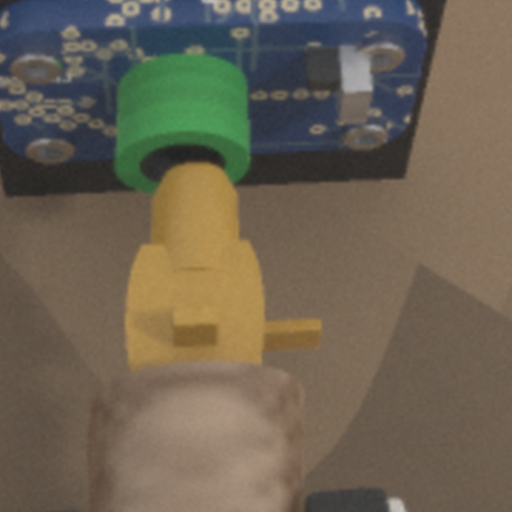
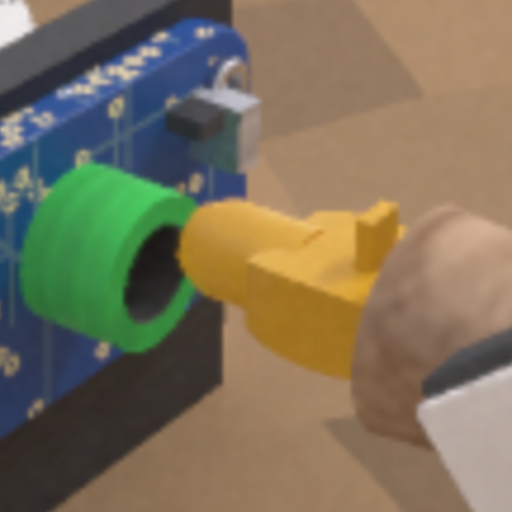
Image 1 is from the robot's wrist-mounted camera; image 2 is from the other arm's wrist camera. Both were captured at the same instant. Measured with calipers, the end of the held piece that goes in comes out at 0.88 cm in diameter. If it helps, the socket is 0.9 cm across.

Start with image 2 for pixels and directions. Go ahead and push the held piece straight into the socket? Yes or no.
No. Move the held piece 4.2 mm down in the image and 1.4 mm farther from the camera. Then push it straight in.
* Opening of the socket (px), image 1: (182, 165)
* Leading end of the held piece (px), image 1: (194, 177)
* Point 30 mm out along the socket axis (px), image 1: (182, 467)
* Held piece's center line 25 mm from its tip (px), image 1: (196, 435)
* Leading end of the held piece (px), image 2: (200, 238)
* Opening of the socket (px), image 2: (156, 273)
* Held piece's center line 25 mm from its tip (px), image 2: (446, 330)
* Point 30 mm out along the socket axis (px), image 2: (448, 386)
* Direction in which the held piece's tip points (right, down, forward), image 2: [-0.83, -0.24, 0.50]
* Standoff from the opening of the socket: 3.7 mm
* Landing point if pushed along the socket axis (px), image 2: (166, 225)
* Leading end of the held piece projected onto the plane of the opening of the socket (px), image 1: (194, 145)
